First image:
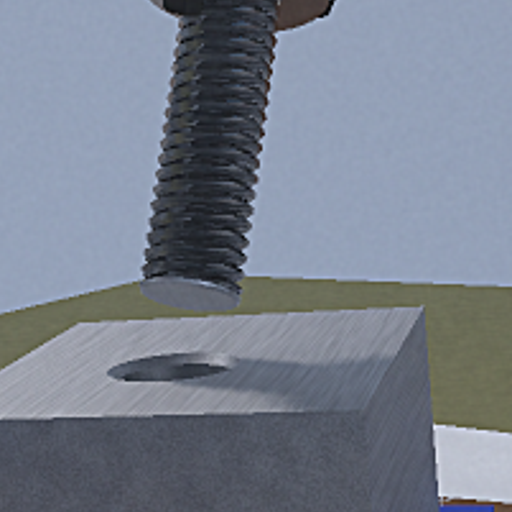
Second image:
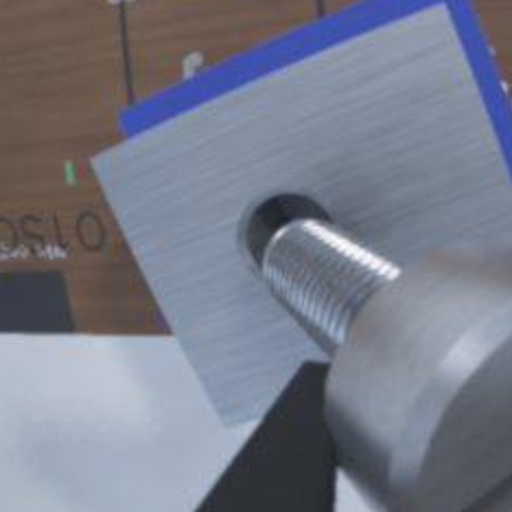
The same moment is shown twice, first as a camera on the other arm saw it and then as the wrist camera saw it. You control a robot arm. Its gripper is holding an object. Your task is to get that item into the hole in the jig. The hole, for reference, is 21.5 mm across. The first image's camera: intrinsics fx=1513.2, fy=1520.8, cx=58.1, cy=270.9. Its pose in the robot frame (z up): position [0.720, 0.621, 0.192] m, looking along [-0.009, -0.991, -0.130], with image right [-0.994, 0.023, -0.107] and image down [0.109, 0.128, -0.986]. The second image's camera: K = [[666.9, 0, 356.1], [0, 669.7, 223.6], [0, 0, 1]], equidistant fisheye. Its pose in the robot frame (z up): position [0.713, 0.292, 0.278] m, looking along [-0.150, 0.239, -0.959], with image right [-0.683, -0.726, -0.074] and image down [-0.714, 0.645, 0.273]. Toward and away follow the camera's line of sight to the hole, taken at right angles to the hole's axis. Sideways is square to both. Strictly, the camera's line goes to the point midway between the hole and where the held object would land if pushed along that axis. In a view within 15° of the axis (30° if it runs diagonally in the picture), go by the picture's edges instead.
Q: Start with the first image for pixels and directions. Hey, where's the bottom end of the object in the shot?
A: [189, 298]
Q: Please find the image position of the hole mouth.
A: [173, 366]
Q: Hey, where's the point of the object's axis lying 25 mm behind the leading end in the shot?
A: [207, 173]
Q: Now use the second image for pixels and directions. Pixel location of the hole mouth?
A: [289, 240]
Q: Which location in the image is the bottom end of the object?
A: [305, 263]
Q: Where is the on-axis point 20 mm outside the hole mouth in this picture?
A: [272, 270]
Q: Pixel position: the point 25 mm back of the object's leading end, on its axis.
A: [350, 298]
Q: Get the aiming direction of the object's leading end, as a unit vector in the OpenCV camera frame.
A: [-0.38, -0.19, 0.90]
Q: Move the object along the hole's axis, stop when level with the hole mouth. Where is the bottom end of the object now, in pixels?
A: [313, 245]
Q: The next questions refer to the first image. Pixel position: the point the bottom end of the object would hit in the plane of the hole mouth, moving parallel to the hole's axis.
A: [195, 360]
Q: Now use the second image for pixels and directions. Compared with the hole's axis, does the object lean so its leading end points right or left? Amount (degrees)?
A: left, 22°
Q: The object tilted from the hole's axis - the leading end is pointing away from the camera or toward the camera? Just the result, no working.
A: away
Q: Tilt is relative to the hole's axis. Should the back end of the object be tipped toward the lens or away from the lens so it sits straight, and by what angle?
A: Away from the lens, 16°
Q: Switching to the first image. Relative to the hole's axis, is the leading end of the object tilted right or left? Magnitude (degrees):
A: left, 13°
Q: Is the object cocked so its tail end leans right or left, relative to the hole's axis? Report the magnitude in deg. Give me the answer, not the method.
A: right, 13°
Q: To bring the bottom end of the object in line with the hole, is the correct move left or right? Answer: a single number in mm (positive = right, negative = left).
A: -4.2
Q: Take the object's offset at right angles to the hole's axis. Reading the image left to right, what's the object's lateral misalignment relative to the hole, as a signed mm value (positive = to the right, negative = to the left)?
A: +4.2 mm
